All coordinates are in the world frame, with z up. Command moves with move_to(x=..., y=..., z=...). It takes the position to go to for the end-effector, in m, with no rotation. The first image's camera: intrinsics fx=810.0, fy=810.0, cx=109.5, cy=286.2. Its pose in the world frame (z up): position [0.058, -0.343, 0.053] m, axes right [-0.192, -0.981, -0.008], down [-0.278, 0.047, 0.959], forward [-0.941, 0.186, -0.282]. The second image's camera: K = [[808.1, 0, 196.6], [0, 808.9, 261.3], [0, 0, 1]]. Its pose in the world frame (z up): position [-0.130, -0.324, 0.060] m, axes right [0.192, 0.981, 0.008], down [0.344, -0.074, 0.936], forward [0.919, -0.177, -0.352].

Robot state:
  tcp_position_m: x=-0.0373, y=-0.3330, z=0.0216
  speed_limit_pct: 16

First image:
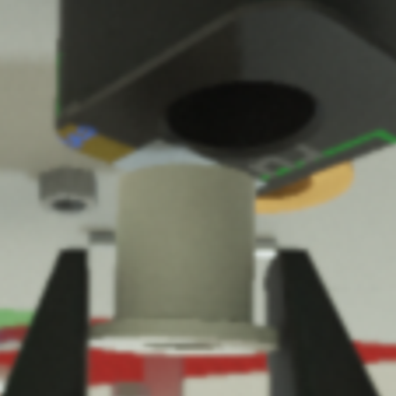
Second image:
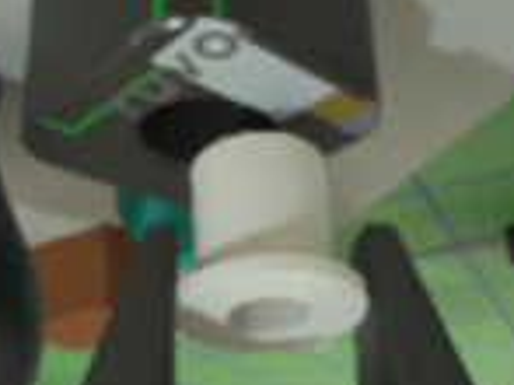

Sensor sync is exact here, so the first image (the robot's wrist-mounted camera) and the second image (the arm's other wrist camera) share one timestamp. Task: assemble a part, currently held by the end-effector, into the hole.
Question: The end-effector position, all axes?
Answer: x=-0.0373, y=-0.3330, z=0.0216
